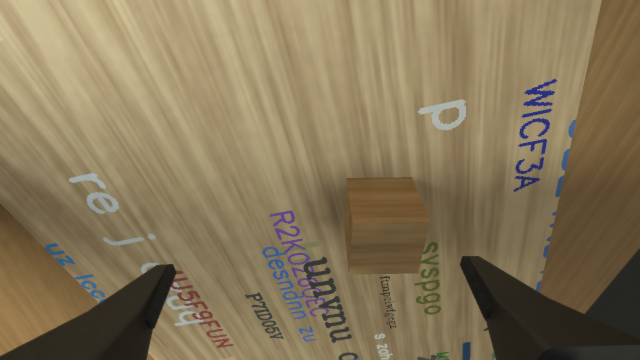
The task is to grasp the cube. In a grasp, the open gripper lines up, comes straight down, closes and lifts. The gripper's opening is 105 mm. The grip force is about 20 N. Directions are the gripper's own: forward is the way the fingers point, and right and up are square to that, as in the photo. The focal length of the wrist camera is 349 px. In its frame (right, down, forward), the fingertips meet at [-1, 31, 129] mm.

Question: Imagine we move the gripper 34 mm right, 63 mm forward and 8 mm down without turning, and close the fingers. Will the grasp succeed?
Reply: No

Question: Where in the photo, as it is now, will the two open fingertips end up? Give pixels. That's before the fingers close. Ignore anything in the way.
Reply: [281, 182] and [479, 177]

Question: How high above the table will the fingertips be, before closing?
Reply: 21 mm

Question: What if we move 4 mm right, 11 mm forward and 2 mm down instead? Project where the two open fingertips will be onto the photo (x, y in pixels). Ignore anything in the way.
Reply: [196, 250] and [460, 242]

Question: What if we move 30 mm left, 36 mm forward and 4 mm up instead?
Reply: [130, 200] and [368, 194]

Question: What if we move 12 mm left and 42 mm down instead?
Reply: [171, 332] and [412, 325]

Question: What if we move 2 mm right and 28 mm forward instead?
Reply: [201, 216] and [442, 209]
